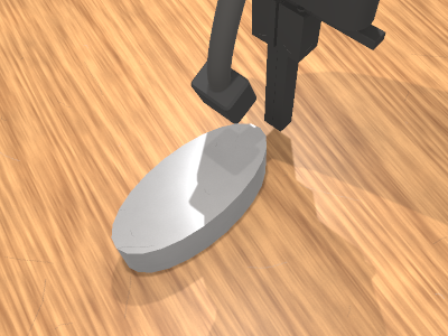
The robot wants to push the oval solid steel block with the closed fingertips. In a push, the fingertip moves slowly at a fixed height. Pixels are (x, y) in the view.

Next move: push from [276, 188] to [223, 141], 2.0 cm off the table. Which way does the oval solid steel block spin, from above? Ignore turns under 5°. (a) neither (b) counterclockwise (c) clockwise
b
